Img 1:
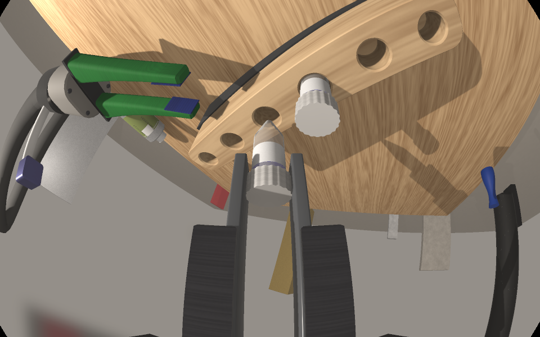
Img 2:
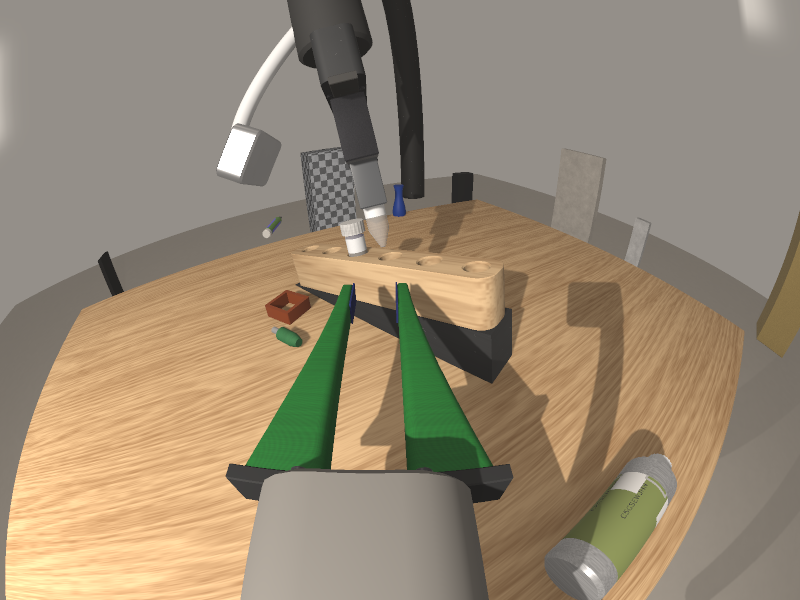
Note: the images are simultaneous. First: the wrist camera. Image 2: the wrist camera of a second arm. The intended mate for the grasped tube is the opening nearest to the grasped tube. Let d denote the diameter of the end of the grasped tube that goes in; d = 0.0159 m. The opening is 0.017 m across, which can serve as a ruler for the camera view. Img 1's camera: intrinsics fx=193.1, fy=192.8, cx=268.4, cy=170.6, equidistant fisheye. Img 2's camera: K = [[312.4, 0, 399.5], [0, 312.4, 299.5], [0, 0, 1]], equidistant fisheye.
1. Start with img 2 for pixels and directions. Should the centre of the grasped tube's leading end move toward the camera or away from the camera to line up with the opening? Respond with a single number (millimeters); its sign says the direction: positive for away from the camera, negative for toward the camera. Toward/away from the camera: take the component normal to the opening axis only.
-2.4
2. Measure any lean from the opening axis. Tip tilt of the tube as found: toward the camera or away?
As found, the tip is tilted 8° toward the camera.
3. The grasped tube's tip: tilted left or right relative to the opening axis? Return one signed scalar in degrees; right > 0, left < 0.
3
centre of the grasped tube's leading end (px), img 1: (268, 122)
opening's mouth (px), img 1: (266, 118)
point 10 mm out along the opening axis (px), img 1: (264, 129)
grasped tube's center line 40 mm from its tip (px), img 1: (268, 179)
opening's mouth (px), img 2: (390, 256)
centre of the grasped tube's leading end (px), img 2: (383, 246)
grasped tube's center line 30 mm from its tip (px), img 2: (374, 208)
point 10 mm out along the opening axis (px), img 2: (387, 243)
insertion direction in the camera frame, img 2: [0.16, 0.88, 0.44]
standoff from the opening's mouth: 7.8 mm
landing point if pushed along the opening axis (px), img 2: (385, 256)
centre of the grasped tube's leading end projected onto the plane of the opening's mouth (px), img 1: (270, 114)
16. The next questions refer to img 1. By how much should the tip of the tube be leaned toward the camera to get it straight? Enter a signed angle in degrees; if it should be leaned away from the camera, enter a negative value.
4°
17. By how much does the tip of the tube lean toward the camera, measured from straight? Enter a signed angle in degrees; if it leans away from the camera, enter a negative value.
-4°
